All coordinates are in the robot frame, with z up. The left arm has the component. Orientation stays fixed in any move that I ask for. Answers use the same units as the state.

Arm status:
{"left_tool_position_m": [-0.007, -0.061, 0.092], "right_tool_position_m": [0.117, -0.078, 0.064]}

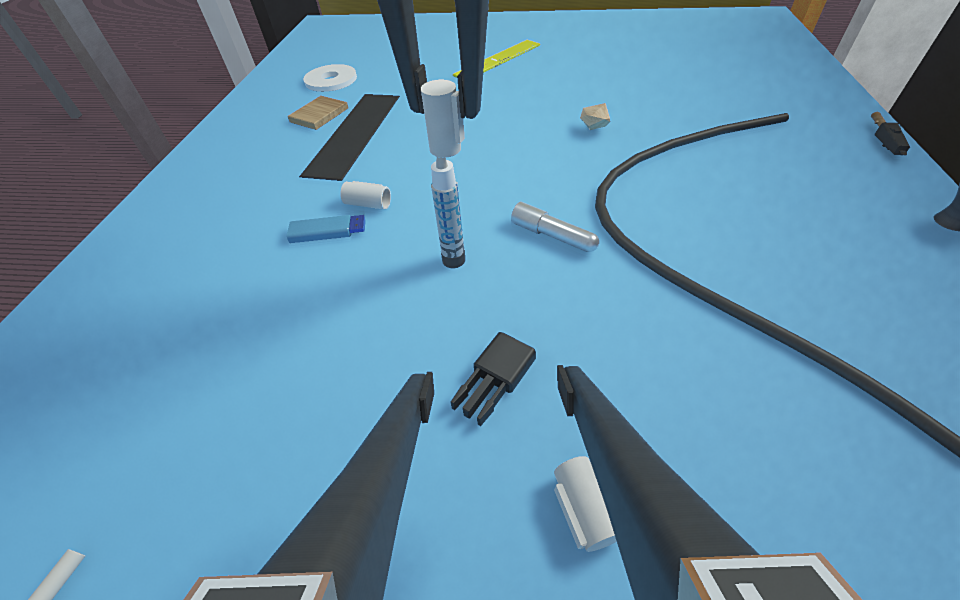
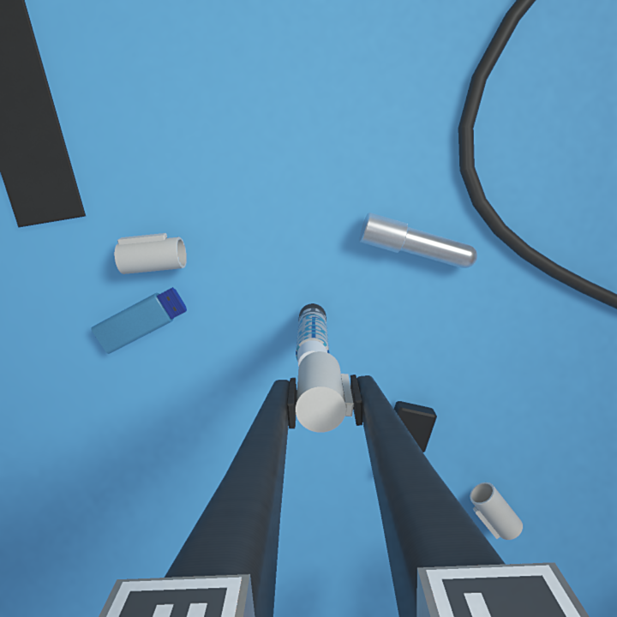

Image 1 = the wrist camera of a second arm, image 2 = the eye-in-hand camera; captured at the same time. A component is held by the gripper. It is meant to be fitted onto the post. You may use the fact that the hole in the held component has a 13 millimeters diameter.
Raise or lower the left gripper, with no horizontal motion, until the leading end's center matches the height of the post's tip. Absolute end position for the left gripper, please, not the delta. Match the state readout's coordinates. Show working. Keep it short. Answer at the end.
Now at [-0.007, -0.061, 0.092]
Move by [0.000, 0.000, -0.002]
x: -0.007 + 0.000 = -0.007
y: -0.061 + 0.000 = -0.061
z: 0.092 - 0.002 = 0.090
Final answer: [-0.007, -0.061, 0.090]
